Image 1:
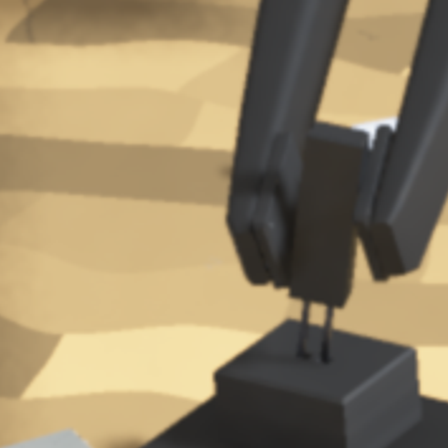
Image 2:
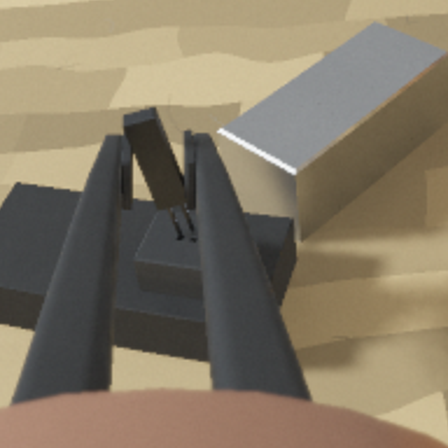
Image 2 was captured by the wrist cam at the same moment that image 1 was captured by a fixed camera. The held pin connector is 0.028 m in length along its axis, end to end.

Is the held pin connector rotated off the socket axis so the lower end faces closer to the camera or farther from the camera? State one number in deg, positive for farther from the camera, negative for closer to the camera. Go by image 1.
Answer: 7
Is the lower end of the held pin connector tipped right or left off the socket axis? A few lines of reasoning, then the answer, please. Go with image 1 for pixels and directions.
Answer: Lower end at (312, 358)
20 mm back along its center line: (331, 196)
If it were straight, that would be at (299, 185)
The difference has a component of 30.6 px right
At about 9.65 px/mm, that's 30.6 / 9.65 = 3.2 mm
Its top leans asin(3.2 / 20) = 9° that way, so its lower end points left
Final answer: left
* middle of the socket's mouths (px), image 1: (315, 357)
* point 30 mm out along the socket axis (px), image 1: (296, 97)
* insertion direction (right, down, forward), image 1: [0.05, 0.93, 0.36]
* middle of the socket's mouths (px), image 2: (187, 238)
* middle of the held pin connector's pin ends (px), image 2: (186, 232)
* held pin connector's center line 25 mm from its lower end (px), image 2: (143, 127)
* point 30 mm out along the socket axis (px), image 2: (166, 111)
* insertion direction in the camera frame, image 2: [0.13, 0.85, 0.52]
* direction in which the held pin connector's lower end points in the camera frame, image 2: [0.31, 0.84, 0.44]
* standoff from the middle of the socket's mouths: 0.5 mm
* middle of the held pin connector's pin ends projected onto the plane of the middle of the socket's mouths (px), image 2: (187, 234)
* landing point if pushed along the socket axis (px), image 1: (312, 362)
